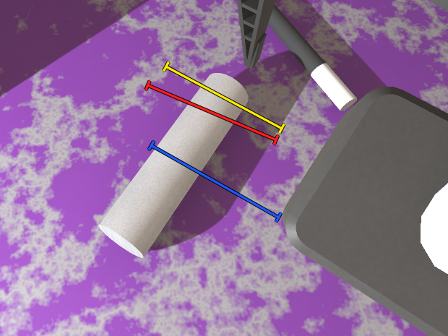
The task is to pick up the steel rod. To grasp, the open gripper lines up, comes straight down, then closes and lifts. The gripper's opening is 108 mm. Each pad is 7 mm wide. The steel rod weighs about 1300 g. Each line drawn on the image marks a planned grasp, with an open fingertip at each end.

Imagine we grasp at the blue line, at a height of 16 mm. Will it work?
Yes
